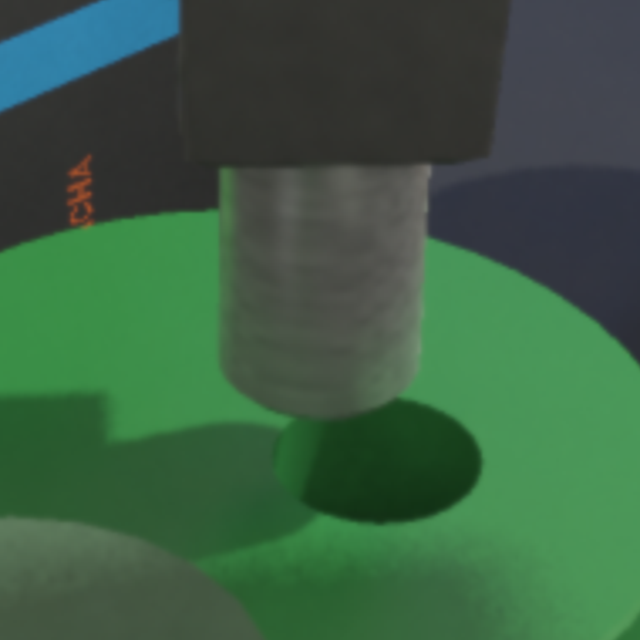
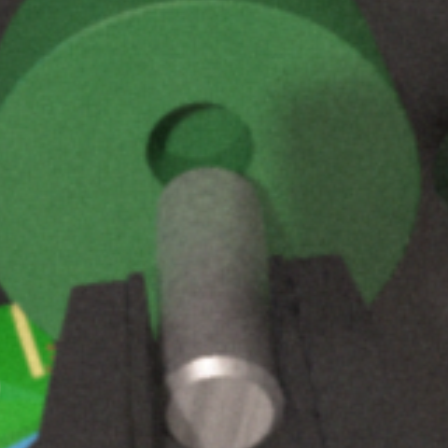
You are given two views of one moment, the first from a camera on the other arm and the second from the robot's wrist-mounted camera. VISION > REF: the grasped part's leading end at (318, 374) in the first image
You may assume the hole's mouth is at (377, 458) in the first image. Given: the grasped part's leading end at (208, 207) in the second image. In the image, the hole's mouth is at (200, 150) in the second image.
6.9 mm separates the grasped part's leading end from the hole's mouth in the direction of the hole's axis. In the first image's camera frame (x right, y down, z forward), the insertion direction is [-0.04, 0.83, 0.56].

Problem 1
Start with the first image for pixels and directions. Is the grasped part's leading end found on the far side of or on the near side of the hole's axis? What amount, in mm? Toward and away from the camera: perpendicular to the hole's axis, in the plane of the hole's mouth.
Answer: Near side, 0.6 mm
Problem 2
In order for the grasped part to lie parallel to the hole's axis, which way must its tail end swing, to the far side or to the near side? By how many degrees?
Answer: Near side, 2°
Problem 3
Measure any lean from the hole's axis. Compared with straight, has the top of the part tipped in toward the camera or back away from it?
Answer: It has tipped 2 degrees back away from the camera.
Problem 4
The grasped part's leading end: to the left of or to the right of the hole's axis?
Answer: Left
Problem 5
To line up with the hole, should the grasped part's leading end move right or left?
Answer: Right
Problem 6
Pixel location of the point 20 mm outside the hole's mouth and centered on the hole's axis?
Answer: (389, 194)
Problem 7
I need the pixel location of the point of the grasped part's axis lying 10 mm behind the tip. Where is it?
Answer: (322, 236)
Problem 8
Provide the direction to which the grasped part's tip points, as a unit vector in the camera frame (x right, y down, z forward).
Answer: [-0.04, 0.85, 0.53]
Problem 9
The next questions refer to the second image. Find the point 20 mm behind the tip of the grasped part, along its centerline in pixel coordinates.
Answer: (213, 308)
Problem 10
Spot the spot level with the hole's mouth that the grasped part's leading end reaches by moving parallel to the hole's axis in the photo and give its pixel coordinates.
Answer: (204, 178)
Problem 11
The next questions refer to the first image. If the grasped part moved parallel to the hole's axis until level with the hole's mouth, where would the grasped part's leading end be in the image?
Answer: (315, 462)
